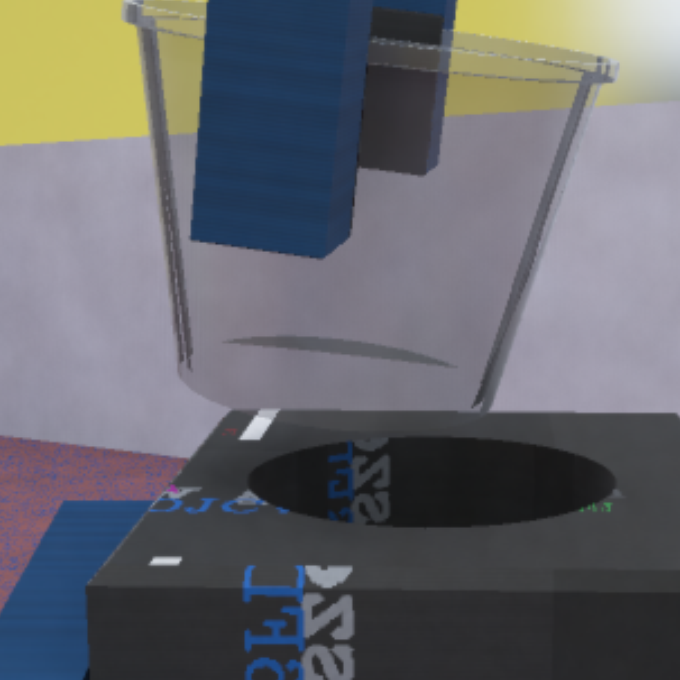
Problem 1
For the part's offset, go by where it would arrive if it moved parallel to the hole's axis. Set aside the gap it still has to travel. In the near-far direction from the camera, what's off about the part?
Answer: It's too far from the camera.

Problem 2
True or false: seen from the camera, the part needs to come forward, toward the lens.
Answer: True

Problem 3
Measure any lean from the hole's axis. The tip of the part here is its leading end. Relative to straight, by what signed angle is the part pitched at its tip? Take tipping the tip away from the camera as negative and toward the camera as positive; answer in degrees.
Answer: -5°

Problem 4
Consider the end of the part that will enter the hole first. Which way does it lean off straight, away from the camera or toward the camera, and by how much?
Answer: Away from the camera, 5°

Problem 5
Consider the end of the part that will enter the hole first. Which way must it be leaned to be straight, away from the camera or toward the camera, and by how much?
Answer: Toward the camera, 5°

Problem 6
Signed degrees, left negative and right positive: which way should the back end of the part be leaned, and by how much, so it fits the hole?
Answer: -7°

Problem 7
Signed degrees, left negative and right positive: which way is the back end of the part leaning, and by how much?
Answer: +7°

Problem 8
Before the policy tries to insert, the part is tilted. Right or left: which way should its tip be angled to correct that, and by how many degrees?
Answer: Right, 7 degrees

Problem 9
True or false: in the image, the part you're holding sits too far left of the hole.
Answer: True

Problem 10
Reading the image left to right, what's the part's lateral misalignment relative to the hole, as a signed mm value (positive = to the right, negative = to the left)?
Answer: -11.0 mm

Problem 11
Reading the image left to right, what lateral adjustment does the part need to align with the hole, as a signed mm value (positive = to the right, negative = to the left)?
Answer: +11.0 mm
